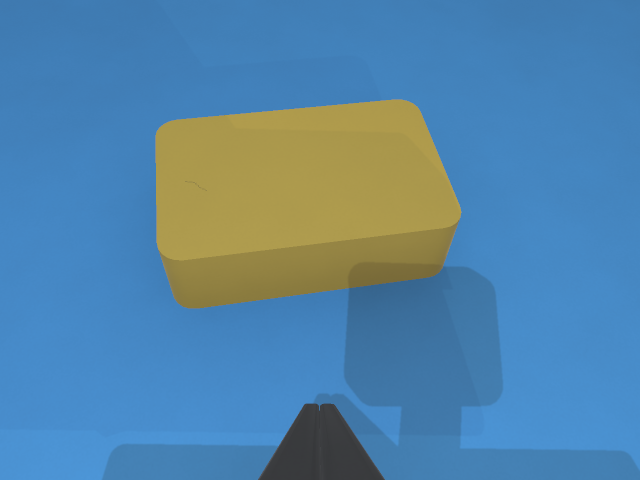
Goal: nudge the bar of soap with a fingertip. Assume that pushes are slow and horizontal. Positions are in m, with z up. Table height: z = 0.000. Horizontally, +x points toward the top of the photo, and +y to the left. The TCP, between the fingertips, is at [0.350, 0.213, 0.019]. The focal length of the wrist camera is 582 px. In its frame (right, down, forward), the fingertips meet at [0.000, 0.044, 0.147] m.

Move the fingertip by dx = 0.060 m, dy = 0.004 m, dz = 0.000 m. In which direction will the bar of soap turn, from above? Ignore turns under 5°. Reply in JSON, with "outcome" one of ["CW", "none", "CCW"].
{"outcome": "none"}

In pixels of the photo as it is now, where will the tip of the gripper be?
[307, 225]

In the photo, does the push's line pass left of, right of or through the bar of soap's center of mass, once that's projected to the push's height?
Through it

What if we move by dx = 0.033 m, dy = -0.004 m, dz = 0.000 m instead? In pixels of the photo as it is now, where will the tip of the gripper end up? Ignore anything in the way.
[334, 301]
